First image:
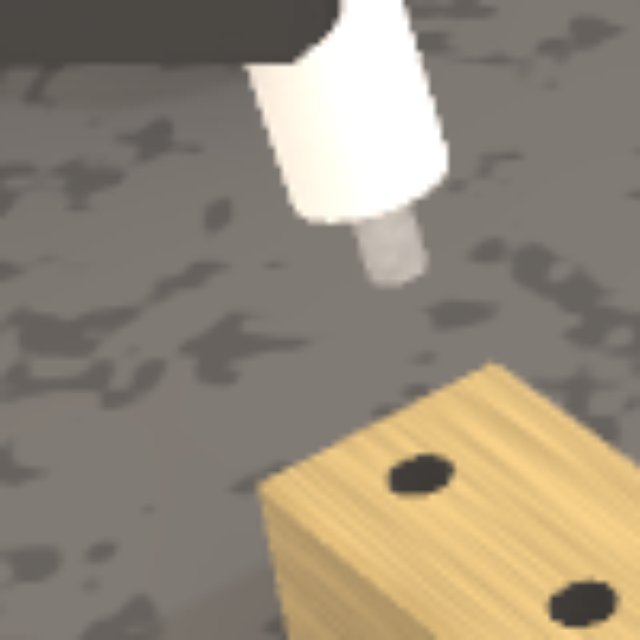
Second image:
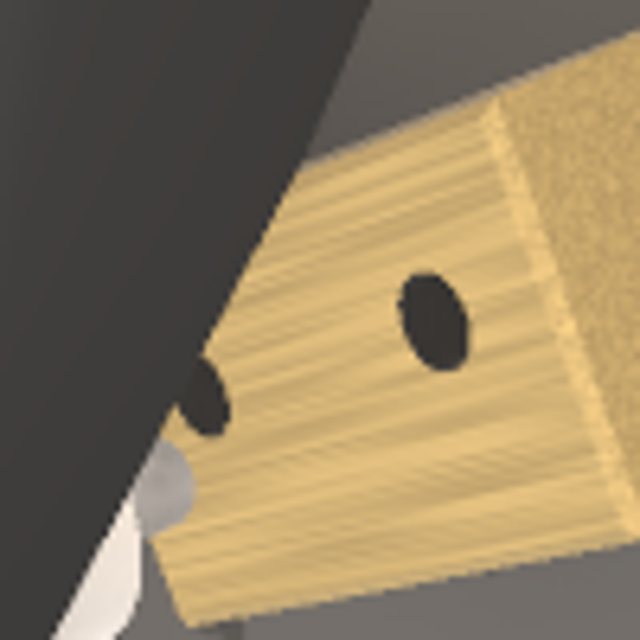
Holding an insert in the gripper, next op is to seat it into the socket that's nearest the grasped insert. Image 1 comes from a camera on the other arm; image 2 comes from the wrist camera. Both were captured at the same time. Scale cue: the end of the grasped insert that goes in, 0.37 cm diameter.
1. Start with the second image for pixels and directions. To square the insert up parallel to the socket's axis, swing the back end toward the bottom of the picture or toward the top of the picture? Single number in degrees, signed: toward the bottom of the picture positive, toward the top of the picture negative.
1
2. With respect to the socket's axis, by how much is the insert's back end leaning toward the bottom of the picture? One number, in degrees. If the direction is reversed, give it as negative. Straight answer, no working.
-1
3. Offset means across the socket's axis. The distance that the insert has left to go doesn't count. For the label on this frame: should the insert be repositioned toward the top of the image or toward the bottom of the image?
Top
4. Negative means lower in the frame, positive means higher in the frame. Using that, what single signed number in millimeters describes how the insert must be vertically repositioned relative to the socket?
+1 mm
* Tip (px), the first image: (399, 271)
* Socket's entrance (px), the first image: (419, 475)
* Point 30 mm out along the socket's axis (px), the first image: (352, 76)
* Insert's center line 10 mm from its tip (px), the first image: (355, 130)
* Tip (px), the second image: (162, 480)
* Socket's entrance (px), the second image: (434, 321)
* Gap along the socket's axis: 15 mm
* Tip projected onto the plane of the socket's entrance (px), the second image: (448, 346)
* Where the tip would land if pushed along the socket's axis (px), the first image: (431, 465)
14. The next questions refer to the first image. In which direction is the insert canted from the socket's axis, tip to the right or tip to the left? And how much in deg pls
7 degrees right
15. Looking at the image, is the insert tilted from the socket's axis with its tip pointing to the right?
Yes
